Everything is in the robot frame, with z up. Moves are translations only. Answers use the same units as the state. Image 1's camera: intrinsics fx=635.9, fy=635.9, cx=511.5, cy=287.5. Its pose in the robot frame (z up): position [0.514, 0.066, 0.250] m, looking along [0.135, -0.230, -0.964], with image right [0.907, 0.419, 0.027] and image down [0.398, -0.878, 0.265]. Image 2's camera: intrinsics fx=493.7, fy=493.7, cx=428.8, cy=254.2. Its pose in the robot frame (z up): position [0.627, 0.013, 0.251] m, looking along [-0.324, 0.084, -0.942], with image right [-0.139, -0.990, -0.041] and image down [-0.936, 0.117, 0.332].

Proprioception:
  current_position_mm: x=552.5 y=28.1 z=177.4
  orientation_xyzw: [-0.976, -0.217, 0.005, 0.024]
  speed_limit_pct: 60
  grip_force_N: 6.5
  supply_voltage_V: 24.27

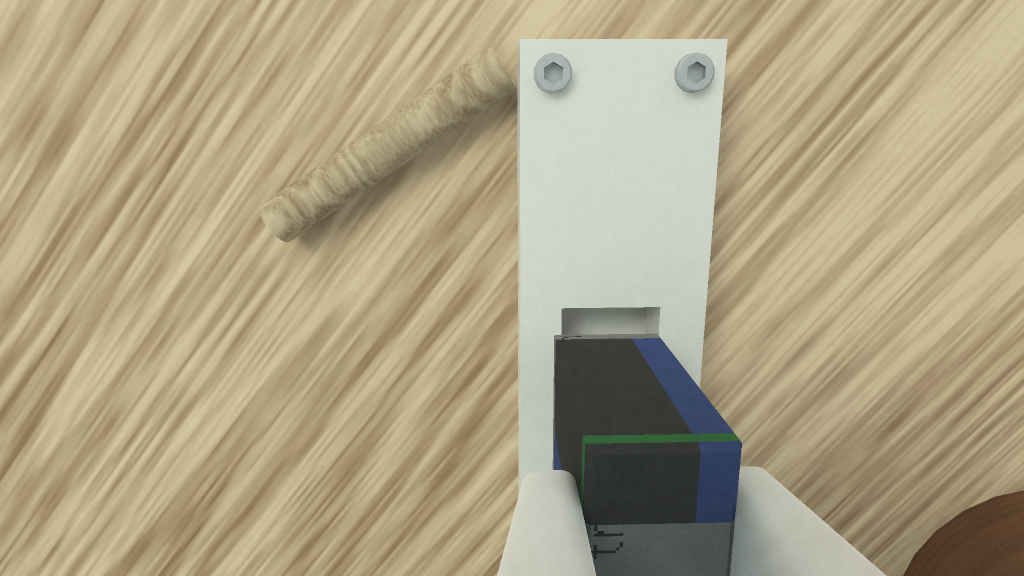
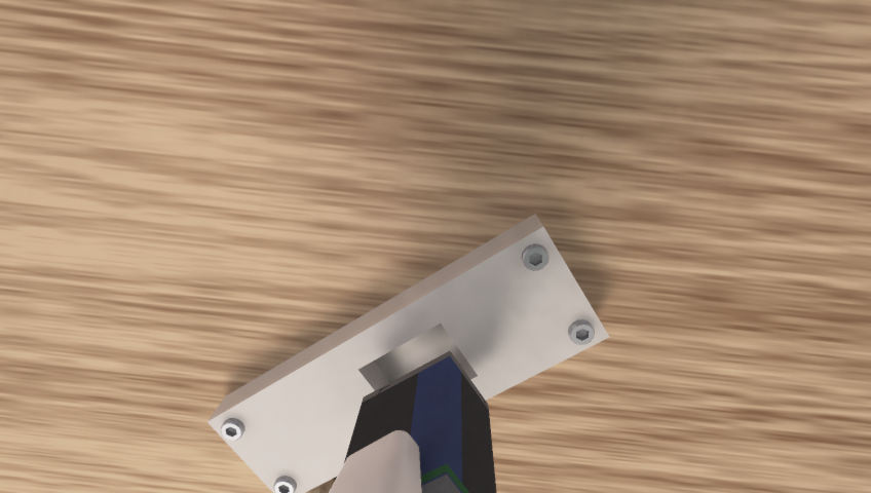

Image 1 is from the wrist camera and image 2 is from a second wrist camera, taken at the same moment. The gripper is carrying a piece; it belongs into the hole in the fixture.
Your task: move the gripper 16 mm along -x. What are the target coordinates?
x=536.5 y=28.1 z=177.4
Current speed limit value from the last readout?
60%
